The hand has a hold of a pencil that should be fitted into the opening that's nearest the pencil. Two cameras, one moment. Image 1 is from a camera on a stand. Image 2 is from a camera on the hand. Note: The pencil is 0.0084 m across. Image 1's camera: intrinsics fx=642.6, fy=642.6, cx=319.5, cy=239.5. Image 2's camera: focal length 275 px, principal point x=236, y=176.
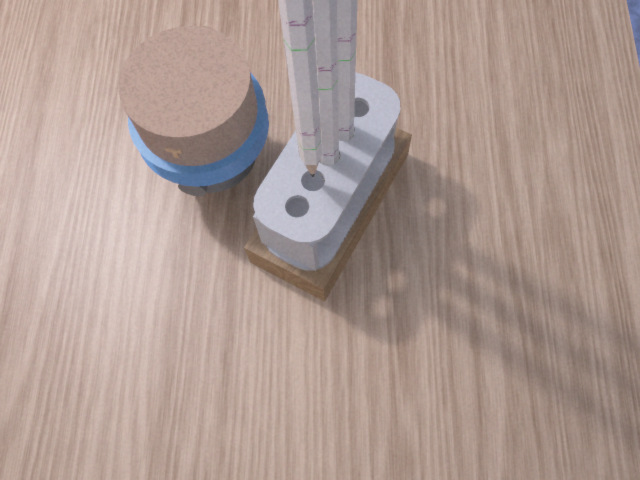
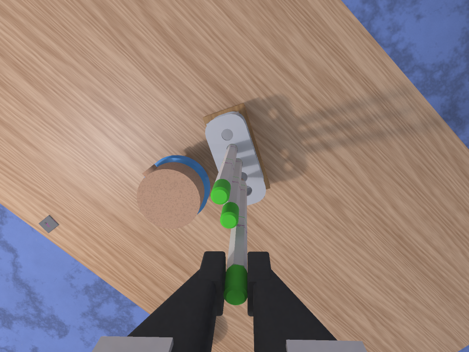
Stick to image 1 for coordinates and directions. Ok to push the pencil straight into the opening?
Yes. It's lined up and straight, so slide it straight in.
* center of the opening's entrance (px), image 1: x=313, y=180
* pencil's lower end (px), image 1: x=312, y=176
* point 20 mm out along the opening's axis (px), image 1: x=310, y=155
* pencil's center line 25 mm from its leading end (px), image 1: x=309, y=143
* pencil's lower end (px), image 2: x=241, y=178
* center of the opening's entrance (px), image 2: x=242, y=177
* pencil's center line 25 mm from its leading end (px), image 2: x=241, y=188
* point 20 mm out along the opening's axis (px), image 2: x=241, y=184
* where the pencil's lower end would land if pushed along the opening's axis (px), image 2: x=242, y=177
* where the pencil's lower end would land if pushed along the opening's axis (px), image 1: x=313, y=180
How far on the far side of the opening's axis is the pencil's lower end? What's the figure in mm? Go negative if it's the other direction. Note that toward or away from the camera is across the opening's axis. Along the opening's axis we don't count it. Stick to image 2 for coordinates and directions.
-0.1
